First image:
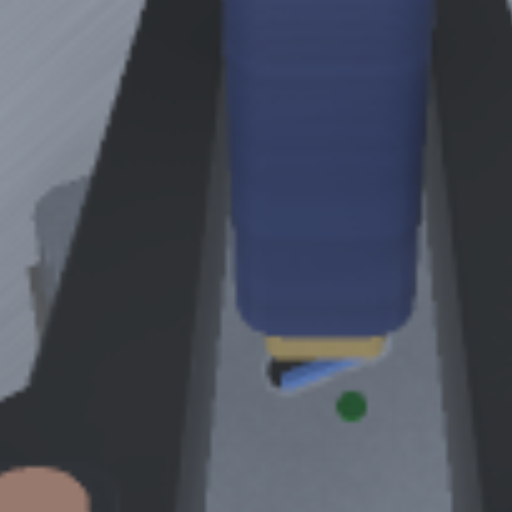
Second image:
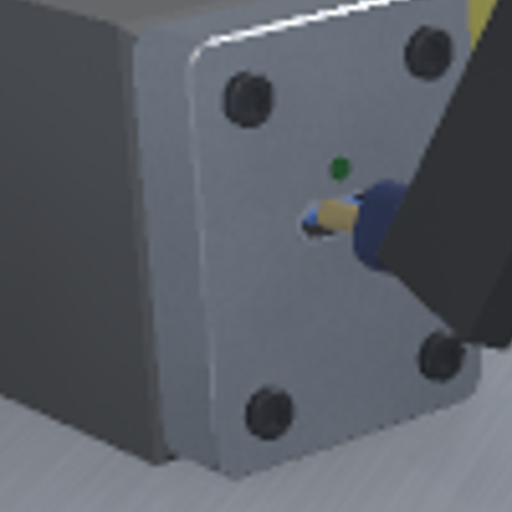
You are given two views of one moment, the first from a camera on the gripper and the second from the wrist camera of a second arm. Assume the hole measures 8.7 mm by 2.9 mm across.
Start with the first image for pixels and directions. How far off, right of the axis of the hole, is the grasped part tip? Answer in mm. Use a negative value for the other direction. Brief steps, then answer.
Leading end at (324,343), hole at (326,354)
Gap along the axis ≈ 1.3 mm
Pushed straight in, it lands at (324,354)
Its miss has a component of 1.8 px left
Scale that way ≈ 14.43 px/mm
Offset = 1.8 / 14.43 = 0.1 mm
Answer: -0.1

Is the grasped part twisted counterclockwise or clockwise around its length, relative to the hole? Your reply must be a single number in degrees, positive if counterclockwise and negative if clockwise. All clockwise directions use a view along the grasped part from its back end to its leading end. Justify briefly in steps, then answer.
Across its leading end, its midline runs from (265,343) to (384,343)
Matched to the hole, that would run from (269,366) to (378,321)
So it's rolled about 23° clockwise
Answer: -23

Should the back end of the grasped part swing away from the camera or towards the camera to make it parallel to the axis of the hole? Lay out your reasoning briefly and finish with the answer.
If it were straight, the grasped part would be seen about 33° from end-on
It's seen about 30° from end-on
Its back end leans 33 - 30 = 3° towards the camera, so its leading end points away from the camera
Answer: away
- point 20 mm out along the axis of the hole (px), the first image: (326,166)
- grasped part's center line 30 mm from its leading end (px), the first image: (327,67)
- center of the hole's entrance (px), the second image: (341,215)
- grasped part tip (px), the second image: (351,218)
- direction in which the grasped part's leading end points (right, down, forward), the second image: [-0.62, -0.24, 0.74]
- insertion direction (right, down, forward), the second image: [-0.61, -0.30, 0.73]
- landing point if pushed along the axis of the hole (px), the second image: (342,215)
